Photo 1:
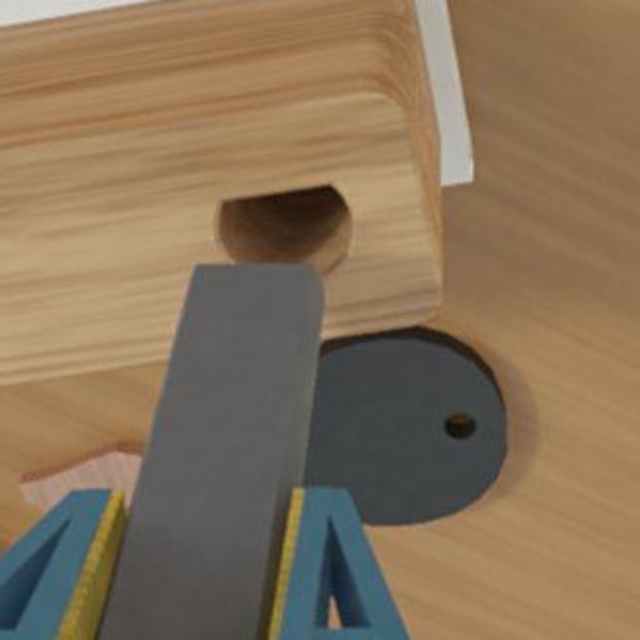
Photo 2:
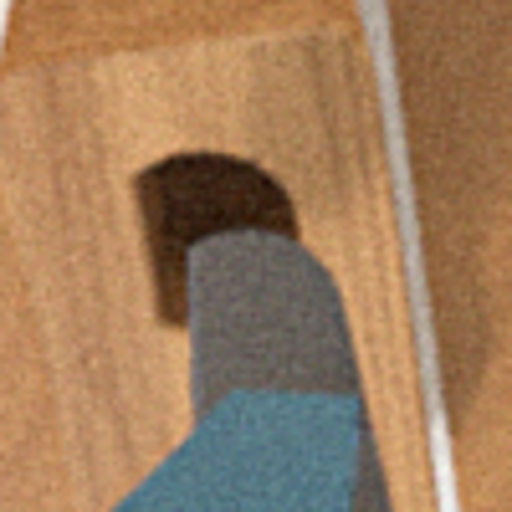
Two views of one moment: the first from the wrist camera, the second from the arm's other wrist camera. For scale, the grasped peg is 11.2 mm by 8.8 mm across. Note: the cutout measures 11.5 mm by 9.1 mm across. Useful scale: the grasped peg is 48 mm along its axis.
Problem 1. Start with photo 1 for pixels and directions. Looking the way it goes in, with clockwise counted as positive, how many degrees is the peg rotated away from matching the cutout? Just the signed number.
+10

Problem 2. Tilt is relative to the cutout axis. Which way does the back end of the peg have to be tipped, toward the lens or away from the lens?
Toward the lens

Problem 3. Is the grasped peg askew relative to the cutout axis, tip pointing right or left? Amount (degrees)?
Right, 1°

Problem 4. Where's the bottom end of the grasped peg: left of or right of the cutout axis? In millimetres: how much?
Left, 1.4 mm

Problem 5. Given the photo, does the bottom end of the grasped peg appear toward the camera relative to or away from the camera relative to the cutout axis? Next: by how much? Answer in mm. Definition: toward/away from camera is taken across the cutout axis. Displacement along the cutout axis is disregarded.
Away, 2.6 mm

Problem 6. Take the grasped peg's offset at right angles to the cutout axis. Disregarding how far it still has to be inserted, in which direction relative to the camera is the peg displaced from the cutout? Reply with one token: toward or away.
away
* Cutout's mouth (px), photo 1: (285, 229)
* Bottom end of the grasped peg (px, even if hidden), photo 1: (257, 293)
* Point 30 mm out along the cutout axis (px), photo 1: (252, 435)
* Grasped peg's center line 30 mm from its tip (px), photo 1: (210, 531)
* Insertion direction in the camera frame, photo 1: [0.00, -0.54, 0.84]
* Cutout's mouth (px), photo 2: (204, 243)
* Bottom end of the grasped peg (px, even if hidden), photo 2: (247, 318)
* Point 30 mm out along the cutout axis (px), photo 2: (214, 473)
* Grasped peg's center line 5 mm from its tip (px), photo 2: (252, 355)
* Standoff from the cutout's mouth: 6.8 mm
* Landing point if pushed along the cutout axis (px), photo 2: (243, 273)
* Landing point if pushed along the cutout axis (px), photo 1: (264, 253)

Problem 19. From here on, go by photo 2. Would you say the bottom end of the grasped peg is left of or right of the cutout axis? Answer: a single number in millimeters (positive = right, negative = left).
2.2

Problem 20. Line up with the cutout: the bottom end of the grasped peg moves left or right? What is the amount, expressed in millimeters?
Left, 2.2 mm
